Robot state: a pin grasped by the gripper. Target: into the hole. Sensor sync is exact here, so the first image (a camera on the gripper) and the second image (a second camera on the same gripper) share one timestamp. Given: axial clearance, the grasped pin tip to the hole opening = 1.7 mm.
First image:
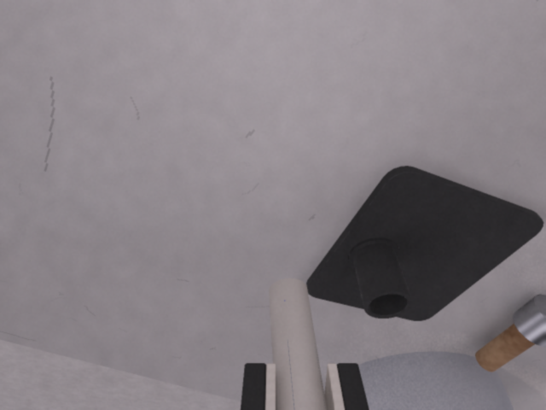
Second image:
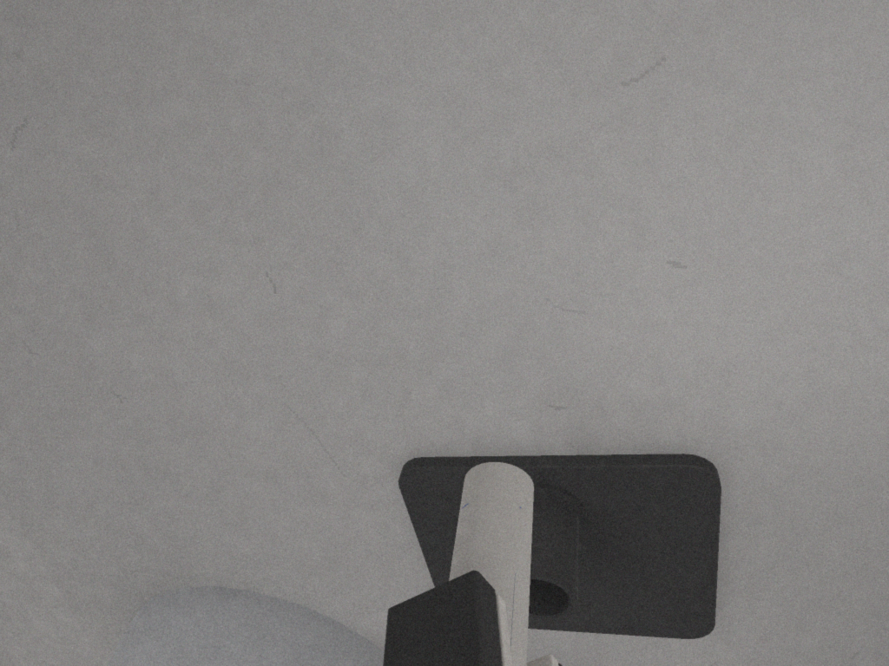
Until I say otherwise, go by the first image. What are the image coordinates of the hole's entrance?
(388, 305)
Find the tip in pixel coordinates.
(287, 290)
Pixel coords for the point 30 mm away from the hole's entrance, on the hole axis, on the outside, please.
(413, 392)
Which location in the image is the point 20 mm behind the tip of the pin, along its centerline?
(294, 346)
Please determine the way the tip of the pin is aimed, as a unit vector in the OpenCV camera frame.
[-0.07, -0.65, 0.76]
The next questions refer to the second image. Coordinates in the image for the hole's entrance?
(538, 599)
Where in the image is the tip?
(498, 485)
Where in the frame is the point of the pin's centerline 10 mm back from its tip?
(494, 529)
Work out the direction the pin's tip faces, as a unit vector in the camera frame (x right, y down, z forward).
[0.15, -0.61, 0.78]
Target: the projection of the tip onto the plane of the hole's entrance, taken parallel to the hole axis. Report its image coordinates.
(499, 478)
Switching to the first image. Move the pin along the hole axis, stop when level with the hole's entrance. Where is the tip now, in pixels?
(287, 286)
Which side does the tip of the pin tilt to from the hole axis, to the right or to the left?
left
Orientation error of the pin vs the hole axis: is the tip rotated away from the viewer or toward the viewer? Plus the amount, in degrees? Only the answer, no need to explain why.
1° toward
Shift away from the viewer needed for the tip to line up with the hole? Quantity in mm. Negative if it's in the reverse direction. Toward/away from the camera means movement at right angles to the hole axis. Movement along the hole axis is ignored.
20.1
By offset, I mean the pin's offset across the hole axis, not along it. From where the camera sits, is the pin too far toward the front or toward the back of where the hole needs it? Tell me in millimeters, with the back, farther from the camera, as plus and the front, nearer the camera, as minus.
-20.1 mm
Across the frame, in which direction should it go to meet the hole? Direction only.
right
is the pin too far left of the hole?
yes
